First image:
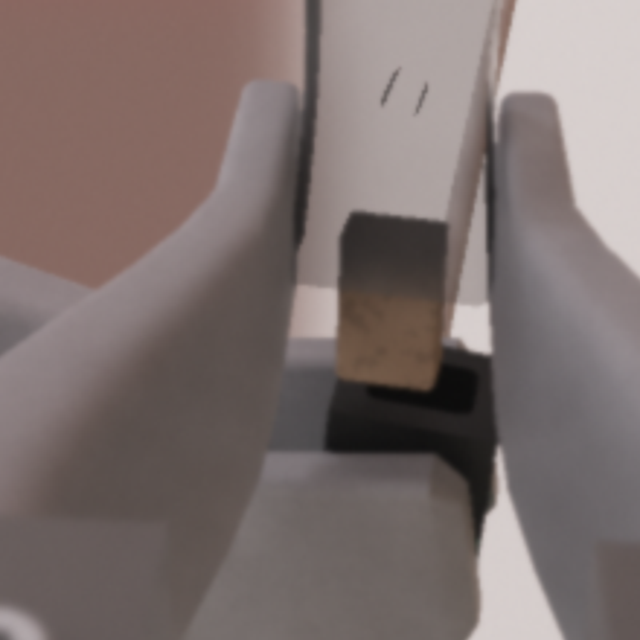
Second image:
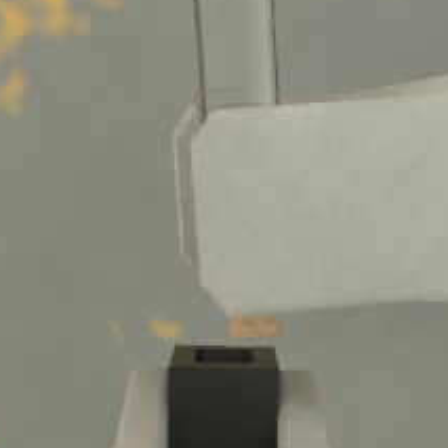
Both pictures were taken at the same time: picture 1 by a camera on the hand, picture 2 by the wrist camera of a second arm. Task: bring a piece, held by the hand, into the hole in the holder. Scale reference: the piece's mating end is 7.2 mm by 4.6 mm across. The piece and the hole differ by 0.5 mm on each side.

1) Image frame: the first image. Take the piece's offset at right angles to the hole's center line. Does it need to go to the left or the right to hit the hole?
right

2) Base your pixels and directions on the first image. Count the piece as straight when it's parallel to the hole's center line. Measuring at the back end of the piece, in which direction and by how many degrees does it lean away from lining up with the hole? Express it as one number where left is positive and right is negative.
+4°

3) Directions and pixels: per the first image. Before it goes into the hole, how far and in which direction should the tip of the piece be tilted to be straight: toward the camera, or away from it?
5° away from the camera

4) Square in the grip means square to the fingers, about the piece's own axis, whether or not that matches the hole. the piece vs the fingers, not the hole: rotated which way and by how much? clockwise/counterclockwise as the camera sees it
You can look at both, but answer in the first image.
clockwise, 9°

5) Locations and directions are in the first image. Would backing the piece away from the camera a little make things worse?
No

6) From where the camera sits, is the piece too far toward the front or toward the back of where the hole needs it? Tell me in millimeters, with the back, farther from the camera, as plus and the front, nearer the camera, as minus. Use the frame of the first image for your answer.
-2.6 mm
